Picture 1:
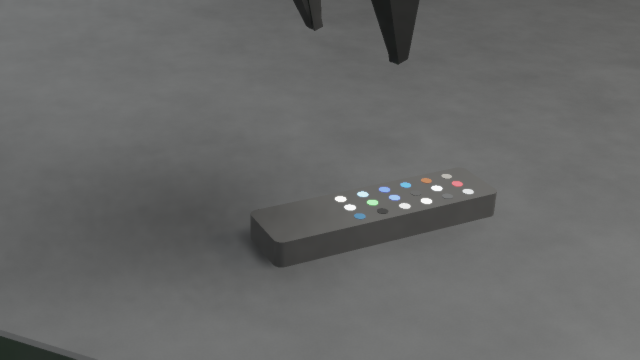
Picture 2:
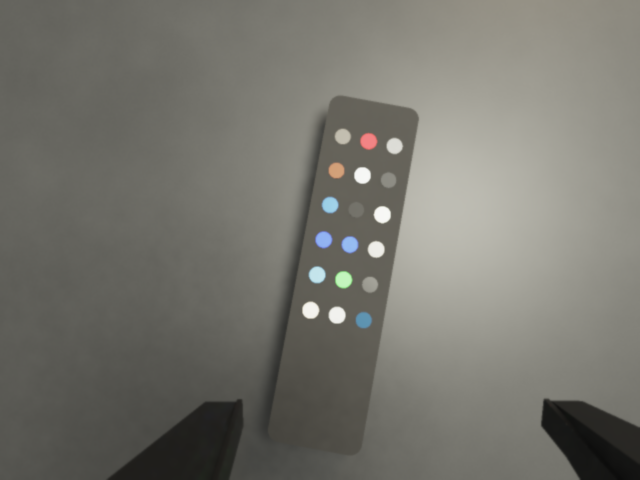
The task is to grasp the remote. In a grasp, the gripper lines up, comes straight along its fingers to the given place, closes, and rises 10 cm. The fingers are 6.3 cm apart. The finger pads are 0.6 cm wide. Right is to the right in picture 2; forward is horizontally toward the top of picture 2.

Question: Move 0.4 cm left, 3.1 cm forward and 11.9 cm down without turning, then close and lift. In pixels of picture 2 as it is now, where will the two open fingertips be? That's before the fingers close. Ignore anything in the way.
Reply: (275, 267) and (408, 267)

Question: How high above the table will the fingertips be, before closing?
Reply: 0.6 cm

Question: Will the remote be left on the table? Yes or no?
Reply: No
